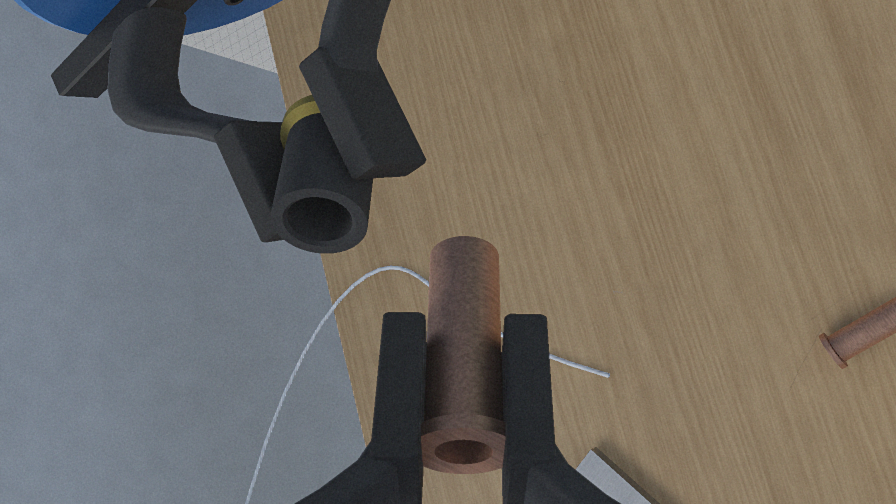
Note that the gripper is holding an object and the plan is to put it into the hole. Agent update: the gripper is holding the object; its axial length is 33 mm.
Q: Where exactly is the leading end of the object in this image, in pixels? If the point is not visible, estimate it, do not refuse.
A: [464, 257]
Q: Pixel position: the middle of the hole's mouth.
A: [319, 222]
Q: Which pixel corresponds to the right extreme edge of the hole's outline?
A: [352, 225]
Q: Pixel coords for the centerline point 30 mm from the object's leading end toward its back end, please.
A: [463, 429]
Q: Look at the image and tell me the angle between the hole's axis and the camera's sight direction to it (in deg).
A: 48.6°
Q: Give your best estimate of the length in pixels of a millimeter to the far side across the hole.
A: 3.9
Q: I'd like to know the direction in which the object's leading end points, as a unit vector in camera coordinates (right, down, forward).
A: [0.01, -0.80, 0.61]
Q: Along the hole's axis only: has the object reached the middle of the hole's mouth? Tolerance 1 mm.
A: No
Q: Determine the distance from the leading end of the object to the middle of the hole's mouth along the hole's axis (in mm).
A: 10.7 mm
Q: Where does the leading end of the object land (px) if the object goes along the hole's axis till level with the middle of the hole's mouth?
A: [465, 208]
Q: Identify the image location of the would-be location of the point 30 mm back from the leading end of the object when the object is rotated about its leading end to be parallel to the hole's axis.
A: [462, 425]
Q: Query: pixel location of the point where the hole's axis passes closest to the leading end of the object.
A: [311, 270]
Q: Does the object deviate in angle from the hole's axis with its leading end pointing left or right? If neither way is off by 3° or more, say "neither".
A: neither
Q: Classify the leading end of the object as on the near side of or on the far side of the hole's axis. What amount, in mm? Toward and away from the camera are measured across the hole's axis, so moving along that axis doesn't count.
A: Near side, 6.9 mm
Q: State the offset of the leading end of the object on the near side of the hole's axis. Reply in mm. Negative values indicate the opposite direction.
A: 6.9
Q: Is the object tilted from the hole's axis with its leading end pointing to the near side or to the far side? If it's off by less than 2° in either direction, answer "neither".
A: Near side
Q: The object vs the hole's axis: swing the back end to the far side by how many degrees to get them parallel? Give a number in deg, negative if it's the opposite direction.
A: -2.6
